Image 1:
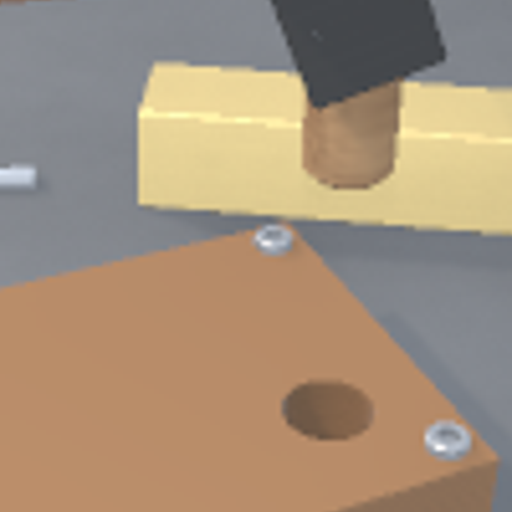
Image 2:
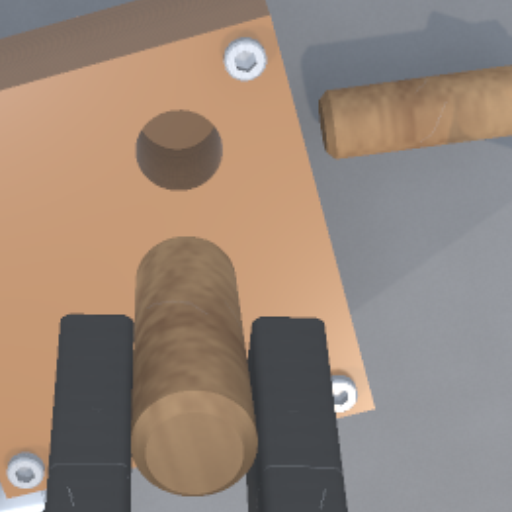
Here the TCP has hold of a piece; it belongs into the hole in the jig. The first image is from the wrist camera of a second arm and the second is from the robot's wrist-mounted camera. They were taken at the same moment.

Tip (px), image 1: (346, 171)
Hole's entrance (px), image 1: (328, 409)
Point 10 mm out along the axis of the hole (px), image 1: (332, 356)
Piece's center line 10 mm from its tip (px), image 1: (352, 106)
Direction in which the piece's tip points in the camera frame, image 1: [-0.06, 0.85, 0.53]
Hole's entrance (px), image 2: (179, 150)
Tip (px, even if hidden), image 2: (185, 275)
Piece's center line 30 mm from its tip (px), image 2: (192, 413)
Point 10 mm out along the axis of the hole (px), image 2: (180, 175)
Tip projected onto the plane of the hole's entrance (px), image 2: (179, 151)
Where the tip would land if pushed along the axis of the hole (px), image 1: (327, 409)
